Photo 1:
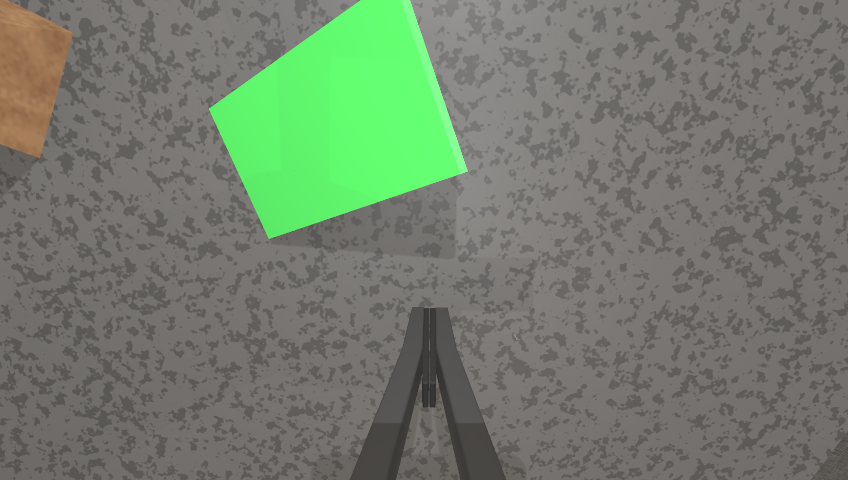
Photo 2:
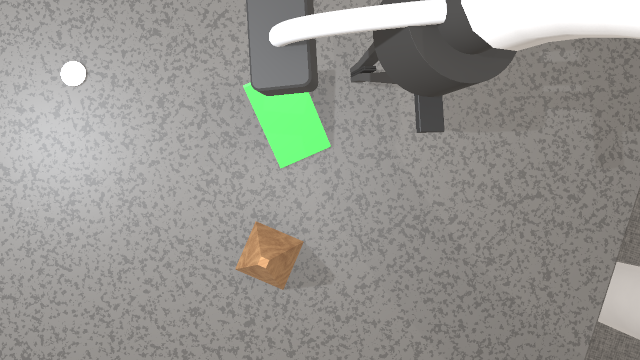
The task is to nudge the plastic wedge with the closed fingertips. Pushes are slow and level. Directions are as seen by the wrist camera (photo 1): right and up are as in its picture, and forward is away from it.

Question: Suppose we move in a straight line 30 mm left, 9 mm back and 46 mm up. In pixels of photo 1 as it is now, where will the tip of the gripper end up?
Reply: (334, 179)

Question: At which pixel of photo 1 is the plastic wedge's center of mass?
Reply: (357, 125)

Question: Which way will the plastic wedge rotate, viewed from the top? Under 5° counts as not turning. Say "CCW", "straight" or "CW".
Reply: CW
